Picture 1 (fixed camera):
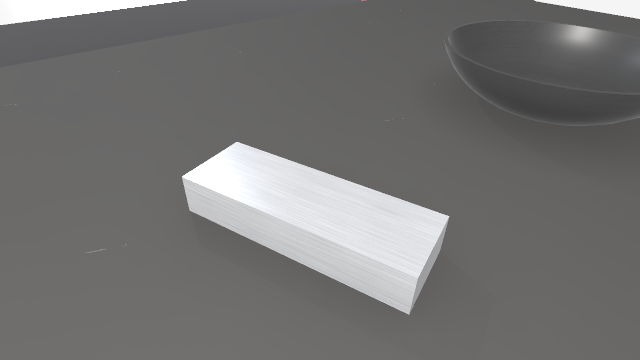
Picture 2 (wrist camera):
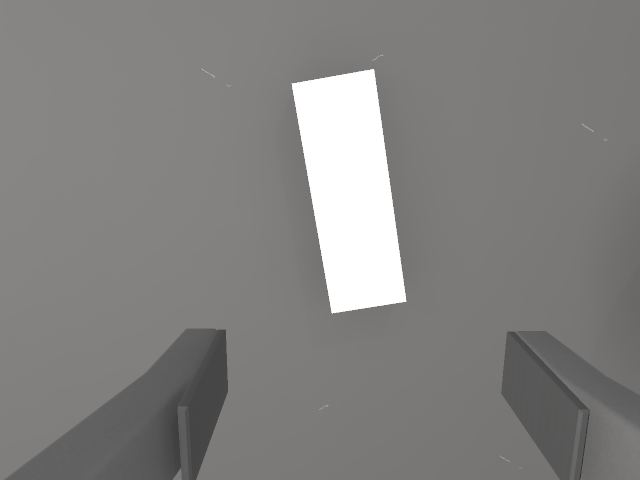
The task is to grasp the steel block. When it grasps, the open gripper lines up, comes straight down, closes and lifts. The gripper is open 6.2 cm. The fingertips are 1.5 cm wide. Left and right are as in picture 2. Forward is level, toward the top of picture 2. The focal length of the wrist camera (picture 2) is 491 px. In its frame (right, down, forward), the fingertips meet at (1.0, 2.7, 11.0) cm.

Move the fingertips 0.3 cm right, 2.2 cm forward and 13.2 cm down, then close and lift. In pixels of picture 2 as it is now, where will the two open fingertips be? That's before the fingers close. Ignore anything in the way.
(284, 191) and (413, 192)

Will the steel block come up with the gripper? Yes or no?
Yes

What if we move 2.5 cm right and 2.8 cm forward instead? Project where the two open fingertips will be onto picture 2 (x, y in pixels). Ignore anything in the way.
(337, 240) and (631, 242)

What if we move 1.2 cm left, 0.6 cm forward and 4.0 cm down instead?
(211, 282) and (417, 284)

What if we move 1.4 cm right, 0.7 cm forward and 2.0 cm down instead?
(293, 300) and (531, 302)

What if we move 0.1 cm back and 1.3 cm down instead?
(237, 340) and (483, 341)

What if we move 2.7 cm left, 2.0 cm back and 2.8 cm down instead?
(153, 380) and (368, 382)

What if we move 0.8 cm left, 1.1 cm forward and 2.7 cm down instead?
(215, 278) and (441, 279)
